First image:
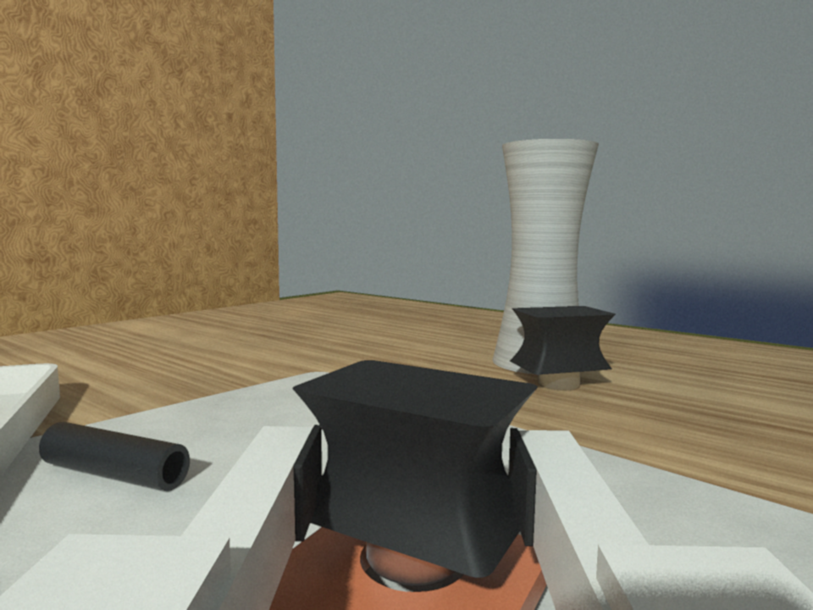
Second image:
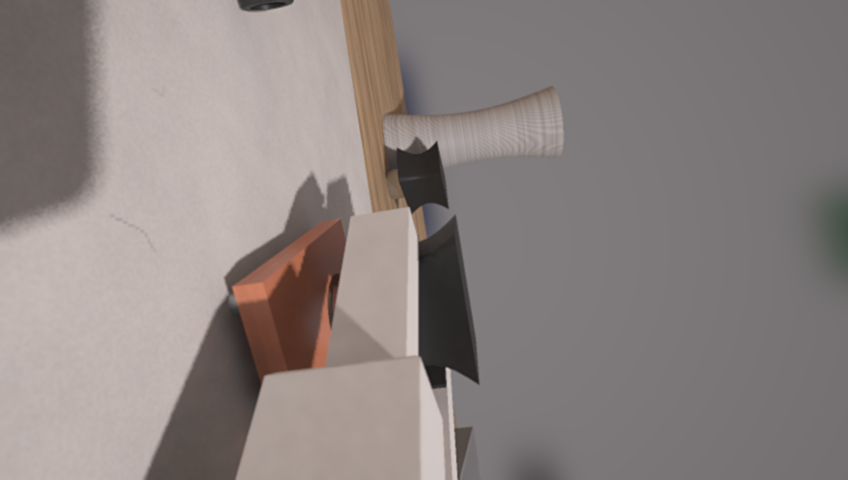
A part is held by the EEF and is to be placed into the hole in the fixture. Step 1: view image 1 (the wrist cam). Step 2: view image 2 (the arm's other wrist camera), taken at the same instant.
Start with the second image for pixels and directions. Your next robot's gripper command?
It's lined up and straight, so push it straight in.
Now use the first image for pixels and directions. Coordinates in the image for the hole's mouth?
(414, 557)
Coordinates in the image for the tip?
(414, 556)
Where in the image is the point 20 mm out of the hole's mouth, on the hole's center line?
(415, 470)
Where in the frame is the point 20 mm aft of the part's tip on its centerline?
(415, 469)
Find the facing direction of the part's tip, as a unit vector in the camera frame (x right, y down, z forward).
[-0.01, 0.99, 0.15]
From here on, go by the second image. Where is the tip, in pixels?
(342, 312)
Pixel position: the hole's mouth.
(341, 312)
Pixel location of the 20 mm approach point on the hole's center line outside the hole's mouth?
(405, 303)
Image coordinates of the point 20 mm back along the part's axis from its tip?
(406, 303)
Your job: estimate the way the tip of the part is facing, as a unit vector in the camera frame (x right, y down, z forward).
[-0.98, 0.15, 0.10]
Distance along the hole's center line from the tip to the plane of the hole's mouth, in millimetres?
0 mm
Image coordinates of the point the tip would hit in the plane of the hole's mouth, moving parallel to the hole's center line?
(341, 312)
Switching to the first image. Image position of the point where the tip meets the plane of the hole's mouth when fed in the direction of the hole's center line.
(414, 557)
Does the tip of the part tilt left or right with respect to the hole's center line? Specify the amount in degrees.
0 degrees
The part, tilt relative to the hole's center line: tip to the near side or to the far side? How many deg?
0 degrees
